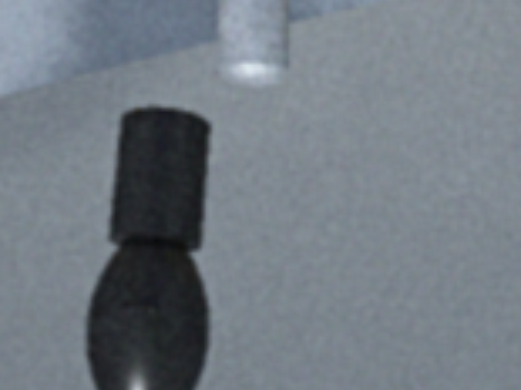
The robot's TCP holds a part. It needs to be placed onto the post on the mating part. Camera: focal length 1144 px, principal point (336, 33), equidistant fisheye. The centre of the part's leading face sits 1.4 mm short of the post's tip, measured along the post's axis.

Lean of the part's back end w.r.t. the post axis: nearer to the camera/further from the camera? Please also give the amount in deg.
Nearer, 9.9°
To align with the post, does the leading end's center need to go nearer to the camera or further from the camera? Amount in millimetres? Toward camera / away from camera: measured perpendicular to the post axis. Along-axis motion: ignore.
Unclear from this view: probably between 39.0 mm nearer and 28.0 mm nearer. A closer look or another angle would help.
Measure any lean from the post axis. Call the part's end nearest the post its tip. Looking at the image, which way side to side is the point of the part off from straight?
Right
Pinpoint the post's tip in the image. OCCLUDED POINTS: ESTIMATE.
(252, 80)
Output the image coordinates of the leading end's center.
(165, 121)
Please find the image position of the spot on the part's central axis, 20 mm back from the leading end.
(154, 244)
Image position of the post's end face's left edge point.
(226, 79)
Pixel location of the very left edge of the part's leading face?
(120, 117)
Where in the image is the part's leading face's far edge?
(166, 134)
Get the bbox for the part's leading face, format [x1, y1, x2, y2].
[120, 105, 211, 135]
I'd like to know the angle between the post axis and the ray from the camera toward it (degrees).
79.7°
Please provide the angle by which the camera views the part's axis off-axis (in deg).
72.0°
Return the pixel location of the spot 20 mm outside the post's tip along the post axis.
(251, 231)
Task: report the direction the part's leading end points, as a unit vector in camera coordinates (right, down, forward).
[0.04, -0.92, 0.39]
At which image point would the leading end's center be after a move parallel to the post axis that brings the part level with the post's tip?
(166, 112)
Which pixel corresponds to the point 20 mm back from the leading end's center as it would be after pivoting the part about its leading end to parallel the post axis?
(163, 247)
